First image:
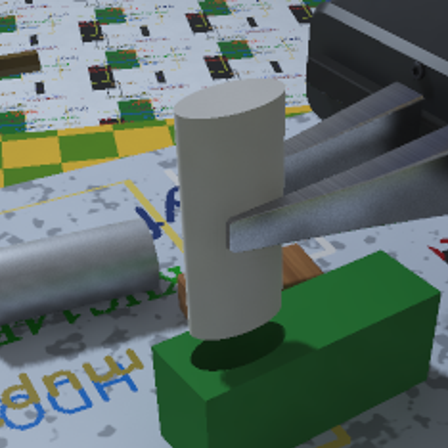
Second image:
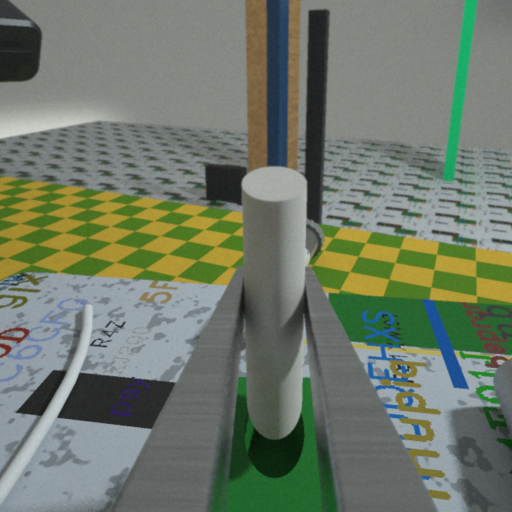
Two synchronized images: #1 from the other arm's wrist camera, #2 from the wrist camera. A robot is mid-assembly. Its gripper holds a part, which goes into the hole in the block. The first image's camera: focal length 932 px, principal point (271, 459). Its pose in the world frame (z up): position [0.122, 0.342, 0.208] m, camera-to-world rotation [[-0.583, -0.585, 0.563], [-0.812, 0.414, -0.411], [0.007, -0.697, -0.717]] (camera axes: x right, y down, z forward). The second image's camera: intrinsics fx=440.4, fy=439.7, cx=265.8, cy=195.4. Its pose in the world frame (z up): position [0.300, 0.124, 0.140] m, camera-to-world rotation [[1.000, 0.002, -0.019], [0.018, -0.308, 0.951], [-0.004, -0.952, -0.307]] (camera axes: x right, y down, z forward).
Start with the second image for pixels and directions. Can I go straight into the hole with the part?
No. Move the part 0.8 mm to the near side. Then guide it straight in.
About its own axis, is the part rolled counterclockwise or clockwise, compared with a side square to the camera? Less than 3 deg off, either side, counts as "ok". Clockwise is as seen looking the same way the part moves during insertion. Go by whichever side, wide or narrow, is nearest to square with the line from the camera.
ok
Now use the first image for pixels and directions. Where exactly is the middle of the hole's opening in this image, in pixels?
(239, 345)
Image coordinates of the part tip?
(235, 316)
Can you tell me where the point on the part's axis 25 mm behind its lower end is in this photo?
(234, 239)
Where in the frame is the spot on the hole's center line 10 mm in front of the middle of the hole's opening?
(238, 317)
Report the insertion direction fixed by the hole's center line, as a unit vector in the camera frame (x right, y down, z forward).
[-0.01, 0.70, 0.72]
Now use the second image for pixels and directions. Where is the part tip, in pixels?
(274, 395)
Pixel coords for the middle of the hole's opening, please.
(274, 428)
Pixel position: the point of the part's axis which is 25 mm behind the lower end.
(274, 319)
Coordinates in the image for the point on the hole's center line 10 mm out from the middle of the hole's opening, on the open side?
(274, 400)
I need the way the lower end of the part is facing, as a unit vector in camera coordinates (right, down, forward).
[0.01, 0.95, 0.31]
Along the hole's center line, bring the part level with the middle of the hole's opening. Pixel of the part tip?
(274, 425)
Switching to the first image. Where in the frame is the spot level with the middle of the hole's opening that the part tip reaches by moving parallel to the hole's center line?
(236, 346)
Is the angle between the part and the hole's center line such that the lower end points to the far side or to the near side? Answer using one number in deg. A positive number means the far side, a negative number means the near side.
0
